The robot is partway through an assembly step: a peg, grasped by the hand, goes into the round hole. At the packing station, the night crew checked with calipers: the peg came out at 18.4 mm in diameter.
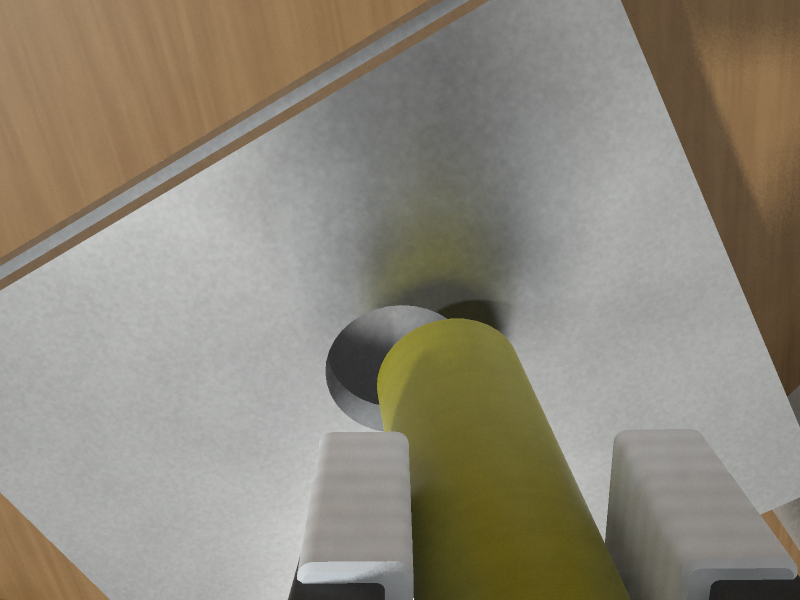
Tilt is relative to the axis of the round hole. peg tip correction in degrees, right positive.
3.7
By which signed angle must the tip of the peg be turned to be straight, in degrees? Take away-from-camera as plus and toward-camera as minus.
+2.4°
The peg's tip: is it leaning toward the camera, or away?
toward
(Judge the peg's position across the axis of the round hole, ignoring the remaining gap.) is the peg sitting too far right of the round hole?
yes
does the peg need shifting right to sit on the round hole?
no
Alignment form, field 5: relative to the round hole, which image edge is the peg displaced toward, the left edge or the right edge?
Right edge
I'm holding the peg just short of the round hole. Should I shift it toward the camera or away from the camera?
I should shift it away from the camera.
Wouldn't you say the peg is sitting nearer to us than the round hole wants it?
Yes
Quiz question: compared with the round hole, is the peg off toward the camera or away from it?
Toward it
